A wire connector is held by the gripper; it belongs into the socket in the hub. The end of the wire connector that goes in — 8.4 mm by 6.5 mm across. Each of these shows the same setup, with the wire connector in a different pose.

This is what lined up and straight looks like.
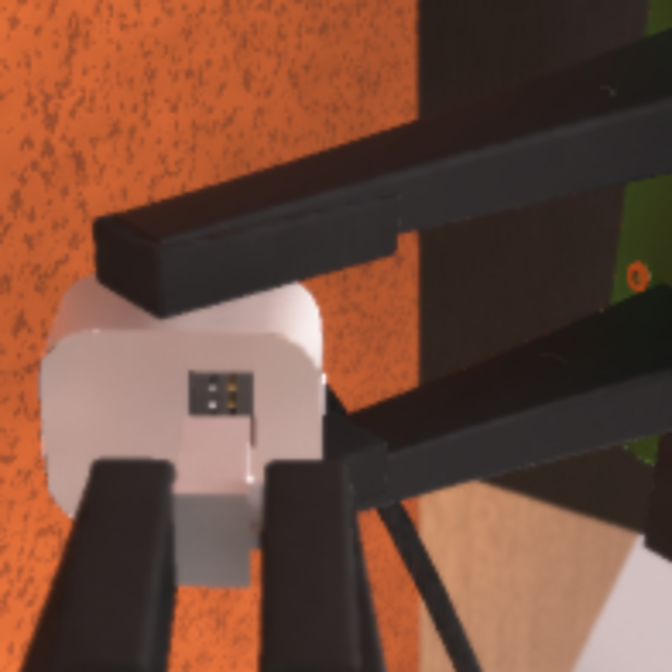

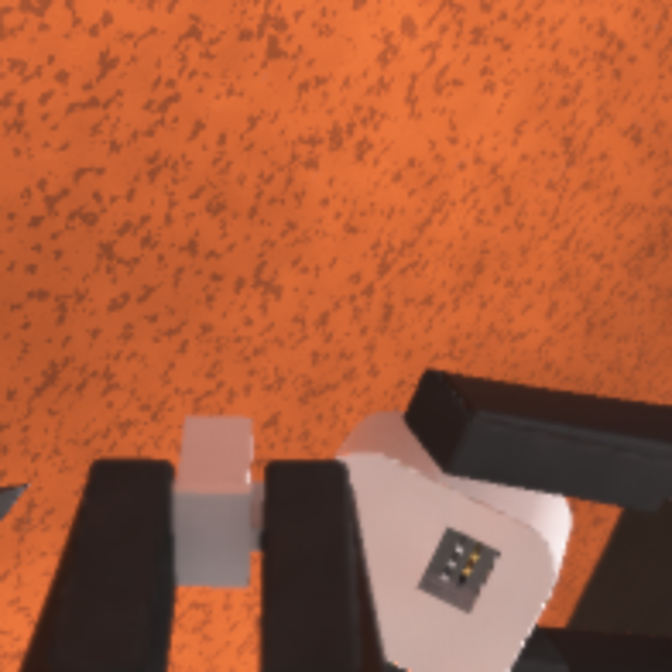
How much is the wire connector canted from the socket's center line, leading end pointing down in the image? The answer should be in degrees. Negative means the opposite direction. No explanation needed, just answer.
-9.6
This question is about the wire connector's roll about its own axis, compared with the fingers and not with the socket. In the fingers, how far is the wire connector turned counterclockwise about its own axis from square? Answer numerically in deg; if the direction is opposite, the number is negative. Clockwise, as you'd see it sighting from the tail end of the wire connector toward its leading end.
-1.4
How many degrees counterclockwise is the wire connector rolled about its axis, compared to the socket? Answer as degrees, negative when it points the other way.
19.0
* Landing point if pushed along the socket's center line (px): (278, 391)
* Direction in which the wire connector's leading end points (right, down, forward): [-0.02, -0.54, 0.84]

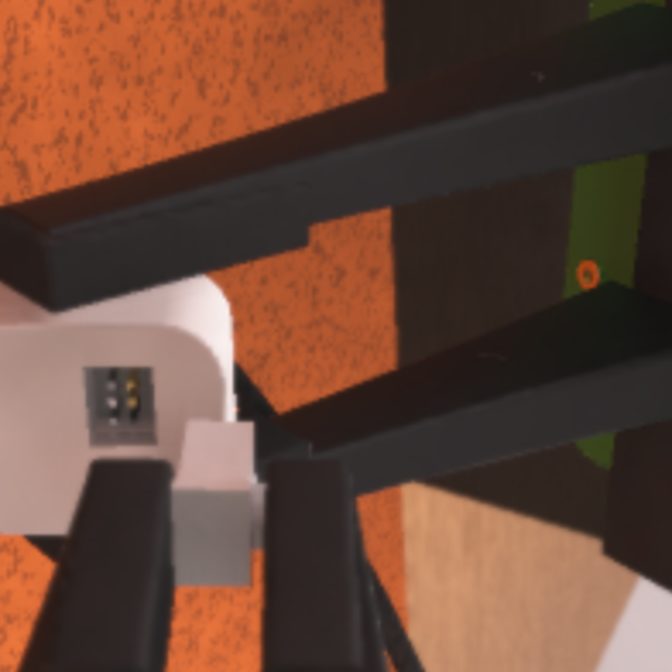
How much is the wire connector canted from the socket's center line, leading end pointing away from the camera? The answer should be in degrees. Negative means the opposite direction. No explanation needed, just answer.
1.7
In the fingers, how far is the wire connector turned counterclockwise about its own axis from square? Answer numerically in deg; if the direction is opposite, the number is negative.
0.0
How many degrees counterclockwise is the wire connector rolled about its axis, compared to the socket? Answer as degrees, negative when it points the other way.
-0.9
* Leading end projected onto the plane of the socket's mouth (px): (223, 443)
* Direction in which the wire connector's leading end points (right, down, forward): [0.00, -0.50, 0.87]

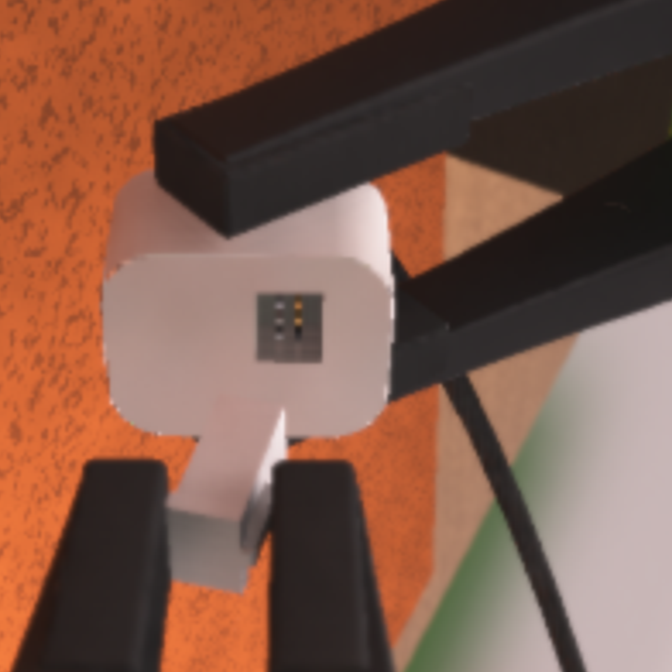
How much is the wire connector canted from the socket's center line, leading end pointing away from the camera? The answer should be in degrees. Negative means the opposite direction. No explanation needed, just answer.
-3.5
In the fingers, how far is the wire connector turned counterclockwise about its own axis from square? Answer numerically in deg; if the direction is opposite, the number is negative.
0.4
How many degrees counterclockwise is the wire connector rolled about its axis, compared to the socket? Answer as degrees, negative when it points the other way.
0.0
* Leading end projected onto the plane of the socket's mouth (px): (256, 351)
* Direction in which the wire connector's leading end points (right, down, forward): [0.24, -0.73, 0.64]

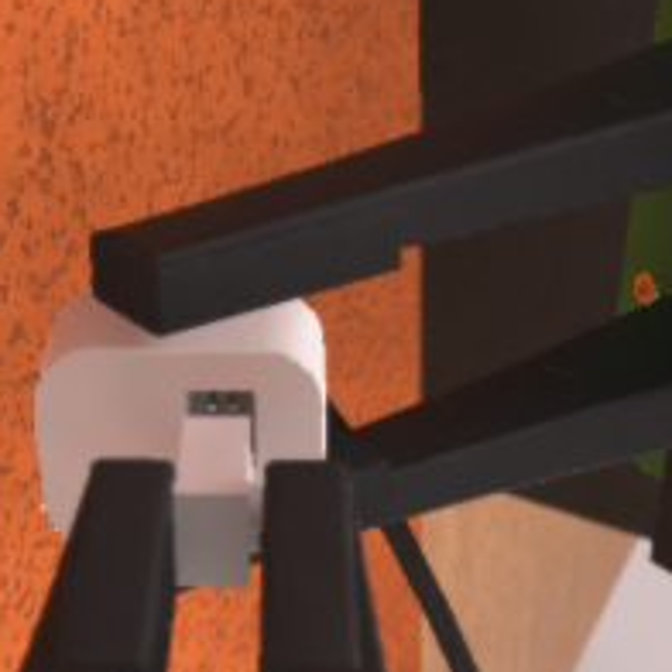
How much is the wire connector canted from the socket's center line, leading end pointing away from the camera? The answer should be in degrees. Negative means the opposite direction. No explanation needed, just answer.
0.0
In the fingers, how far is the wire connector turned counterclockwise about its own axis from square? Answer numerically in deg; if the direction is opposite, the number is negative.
0.0
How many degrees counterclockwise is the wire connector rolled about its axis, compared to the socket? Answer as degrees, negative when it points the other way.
0.0
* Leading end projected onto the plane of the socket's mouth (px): (220, 430)
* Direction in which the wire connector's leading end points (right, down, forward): [-0.02, -0.54, 0.84]

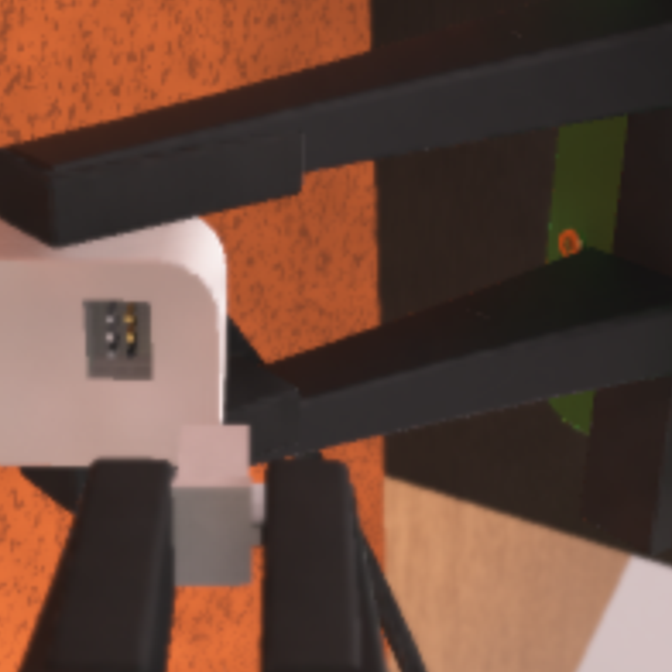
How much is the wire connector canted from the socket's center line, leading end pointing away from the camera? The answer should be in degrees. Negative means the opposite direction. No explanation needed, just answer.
3.8
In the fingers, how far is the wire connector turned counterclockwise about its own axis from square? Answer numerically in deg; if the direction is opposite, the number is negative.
0.1
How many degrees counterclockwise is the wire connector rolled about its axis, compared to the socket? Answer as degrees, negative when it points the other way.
0.0
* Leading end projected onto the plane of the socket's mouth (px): (219, 410)
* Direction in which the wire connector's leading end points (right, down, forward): [-0.05, -0.47, 0.88]

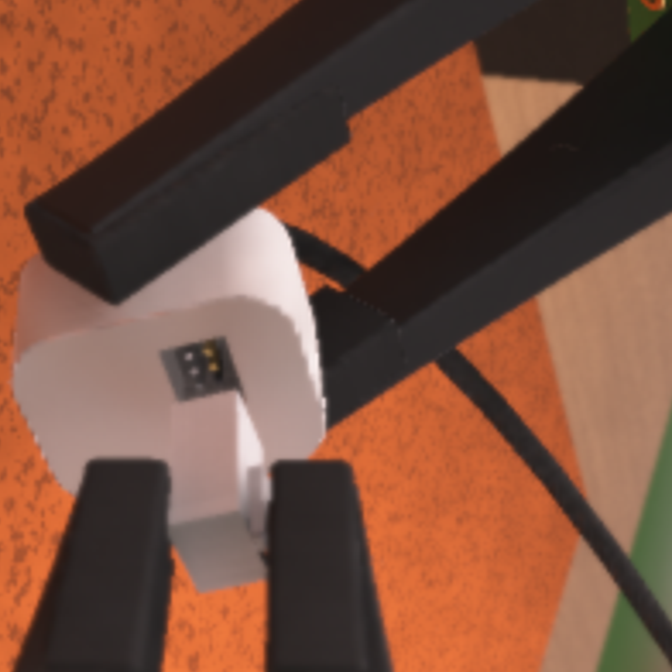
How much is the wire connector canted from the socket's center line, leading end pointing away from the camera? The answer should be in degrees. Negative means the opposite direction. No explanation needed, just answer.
-3.1
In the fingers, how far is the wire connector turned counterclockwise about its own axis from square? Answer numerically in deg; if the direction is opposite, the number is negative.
16.2
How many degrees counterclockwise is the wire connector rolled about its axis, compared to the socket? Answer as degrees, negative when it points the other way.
2.2
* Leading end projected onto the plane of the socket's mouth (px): (216, 381)
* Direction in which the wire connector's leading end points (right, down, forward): [-0.05, -0.77, 0.64]

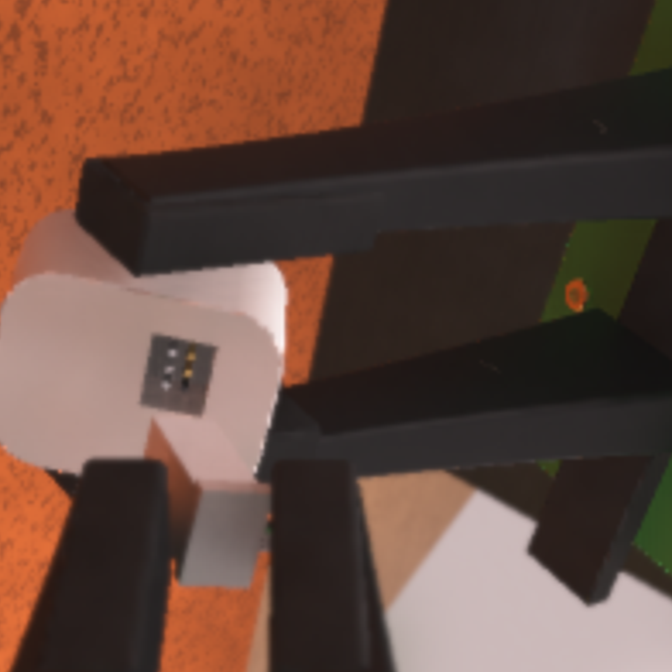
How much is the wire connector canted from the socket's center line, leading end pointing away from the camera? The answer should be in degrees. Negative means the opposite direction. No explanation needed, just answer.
6.7
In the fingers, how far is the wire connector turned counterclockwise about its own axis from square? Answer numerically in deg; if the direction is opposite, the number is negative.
-14.7
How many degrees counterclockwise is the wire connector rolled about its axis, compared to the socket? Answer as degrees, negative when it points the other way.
-2.9
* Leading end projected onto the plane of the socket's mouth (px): (183, 391)
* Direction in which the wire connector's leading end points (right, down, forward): [-0.37, -0.52, 0.77]
